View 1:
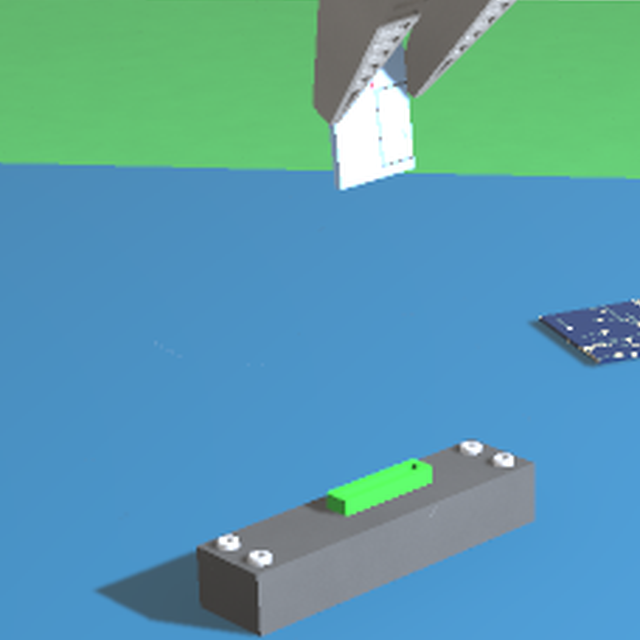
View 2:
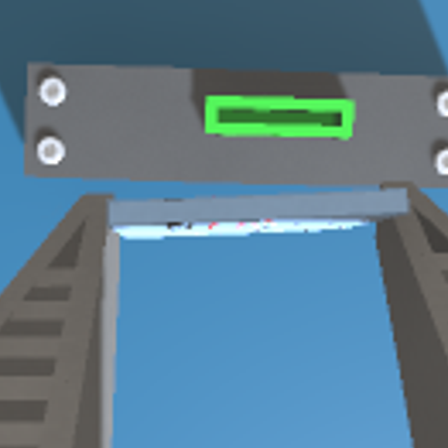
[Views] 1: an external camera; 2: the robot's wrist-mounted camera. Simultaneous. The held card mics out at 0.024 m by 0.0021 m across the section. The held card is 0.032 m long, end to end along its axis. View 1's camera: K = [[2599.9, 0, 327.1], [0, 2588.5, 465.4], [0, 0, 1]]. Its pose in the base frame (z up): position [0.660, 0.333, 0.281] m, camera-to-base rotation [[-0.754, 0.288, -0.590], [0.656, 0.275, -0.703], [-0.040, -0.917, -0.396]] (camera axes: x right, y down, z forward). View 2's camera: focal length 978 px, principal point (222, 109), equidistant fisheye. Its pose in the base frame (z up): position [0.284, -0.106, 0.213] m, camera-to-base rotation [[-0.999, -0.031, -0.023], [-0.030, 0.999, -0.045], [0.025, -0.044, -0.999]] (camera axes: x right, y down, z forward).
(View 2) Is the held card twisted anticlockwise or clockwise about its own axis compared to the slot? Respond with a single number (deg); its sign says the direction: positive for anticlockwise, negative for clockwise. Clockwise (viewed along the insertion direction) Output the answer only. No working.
4

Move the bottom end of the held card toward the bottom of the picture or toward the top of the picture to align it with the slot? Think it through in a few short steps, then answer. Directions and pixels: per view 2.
Leading end at (234, 224), slot at (279, 116)
Gap along the axis ≈ 84.2 mm
Pushed straight in, it lands at (218, 193)
Its miss has a component of 76.5 px toward the bottom of the picture
Scale that way ≈ 5.07 px/mm
Offset = 76.5 / 5.07 = 15.1 mm
=> up

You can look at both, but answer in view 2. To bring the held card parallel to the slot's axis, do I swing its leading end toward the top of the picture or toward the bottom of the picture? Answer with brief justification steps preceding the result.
Leading end at (234, 224)
30 mm back along its center line: (257, 209)
If it were straight, that would be at (248, 251)
The difference has a component of 42.2 px toward the top of the picture
At about 12.34 px/mm, that's 42.2 / 12.34 = 3.4 mm
Its back end leans asin(3.4 / 30) = 7° that way, so its leading end points toward the bottom of the picture
=> up
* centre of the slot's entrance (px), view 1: (379, 479)
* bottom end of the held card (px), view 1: (375, 178)
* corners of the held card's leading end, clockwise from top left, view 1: (335, 189), (408, 167), (414, 168), (341, 190)
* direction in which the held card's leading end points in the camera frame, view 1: [0.10, 0.95, 0.30]
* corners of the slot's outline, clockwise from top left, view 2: (217, 106), (342, 110), (342, 126), (216, 122)
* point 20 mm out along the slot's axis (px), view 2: (289, 112)
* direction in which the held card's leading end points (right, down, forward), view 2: [-0.05, 0.16, 0.99]
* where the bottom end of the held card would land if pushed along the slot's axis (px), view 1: (386, 510)

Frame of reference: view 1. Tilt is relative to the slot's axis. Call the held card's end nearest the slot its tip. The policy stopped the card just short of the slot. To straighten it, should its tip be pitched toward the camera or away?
Its tip should be pitched away from the camera.

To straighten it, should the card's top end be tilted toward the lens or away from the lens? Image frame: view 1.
Toward the lens, 6 degrees.
